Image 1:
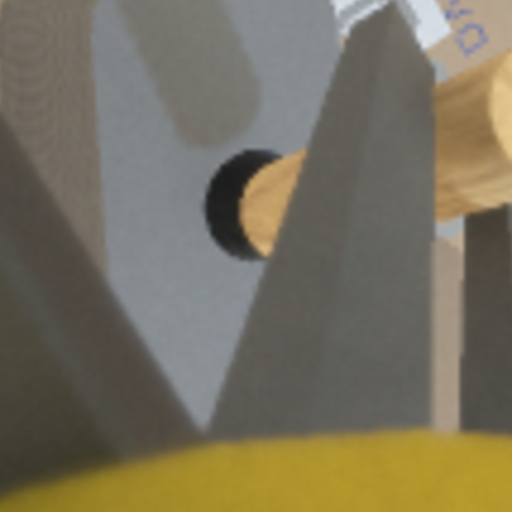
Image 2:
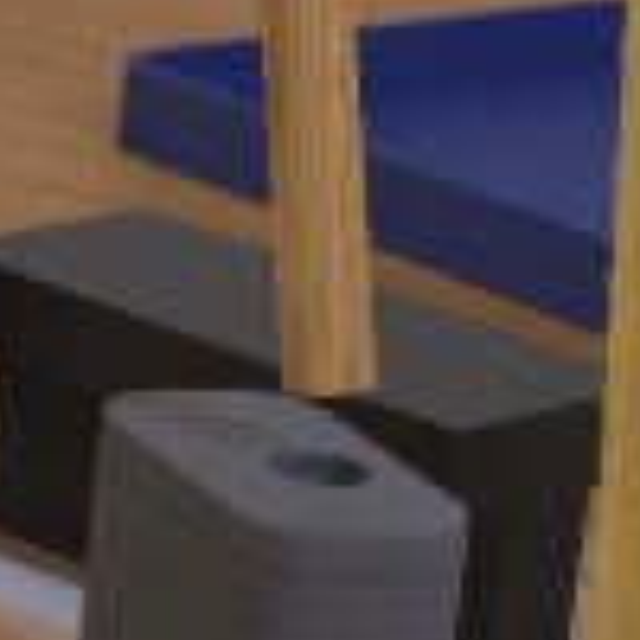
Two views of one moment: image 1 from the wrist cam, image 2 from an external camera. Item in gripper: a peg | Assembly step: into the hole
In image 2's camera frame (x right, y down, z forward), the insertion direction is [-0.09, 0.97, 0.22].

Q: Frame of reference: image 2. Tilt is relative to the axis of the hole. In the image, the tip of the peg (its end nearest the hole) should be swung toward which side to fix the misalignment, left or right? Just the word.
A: left
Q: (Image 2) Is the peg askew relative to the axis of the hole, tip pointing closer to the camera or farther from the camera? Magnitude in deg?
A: closer, 6°
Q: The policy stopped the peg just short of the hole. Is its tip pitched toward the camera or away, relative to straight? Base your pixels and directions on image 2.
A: Its tip is pitched toward the camera.
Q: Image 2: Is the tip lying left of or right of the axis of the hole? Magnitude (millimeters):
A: 0 mm
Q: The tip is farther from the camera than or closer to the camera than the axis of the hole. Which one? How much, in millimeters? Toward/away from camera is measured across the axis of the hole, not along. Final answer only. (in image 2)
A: 0 mm
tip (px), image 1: [289, 211]
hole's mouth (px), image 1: [256, 205]
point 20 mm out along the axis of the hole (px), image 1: [323, 220]
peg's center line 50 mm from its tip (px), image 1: [432, 157]
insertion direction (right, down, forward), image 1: [-0.41, 0.08, 0.91]
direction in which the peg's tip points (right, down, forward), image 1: [-0.30, 0.25, 0.92]
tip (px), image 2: [329, 387]
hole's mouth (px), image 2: [319, 468]
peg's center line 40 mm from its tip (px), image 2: [308, 46]
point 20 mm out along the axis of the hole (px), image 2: [338, 304]
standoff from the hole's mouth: 10 mm
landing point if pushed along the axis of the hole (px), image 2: [319, 468]
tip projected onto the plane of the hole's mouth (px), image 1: [258, 204]
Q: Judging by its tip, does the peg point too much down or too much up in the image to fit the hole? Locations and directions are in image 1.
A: down
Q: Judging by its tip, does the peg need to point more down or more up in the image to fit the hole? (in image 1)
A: up
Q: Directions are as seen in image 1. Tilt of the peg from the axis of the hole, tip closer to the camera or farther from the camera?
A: farther
